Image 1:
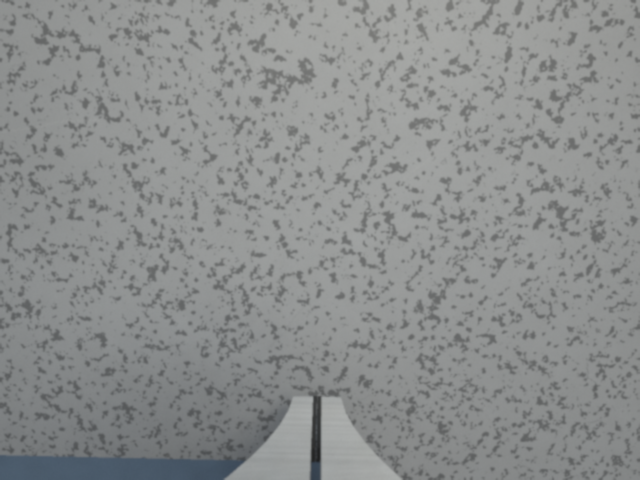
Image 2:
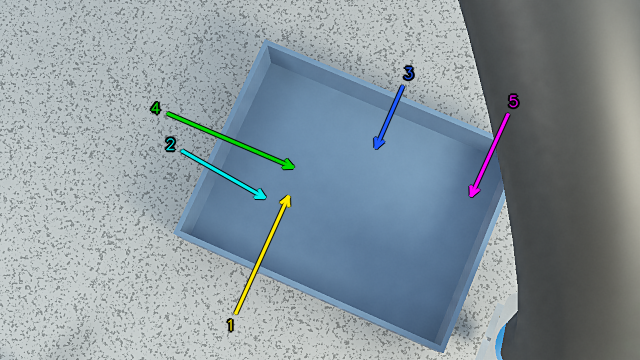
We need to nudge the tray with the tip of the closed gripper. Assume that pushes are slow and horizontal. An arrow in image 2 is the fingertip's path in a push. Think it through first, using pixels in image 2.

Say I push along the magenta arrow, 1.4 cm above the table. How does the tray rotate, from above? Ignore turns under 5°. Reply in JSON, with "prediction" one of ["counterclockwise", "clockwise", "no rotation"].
Center of mass: (349, 196)
Path: (507, 114) to (471, 195)
Looking along the push, its line passes 8.7 cm left of the center of mass.
Pushing on the left turns it clockwise.
Answer: {"prediction": "clockwise"}
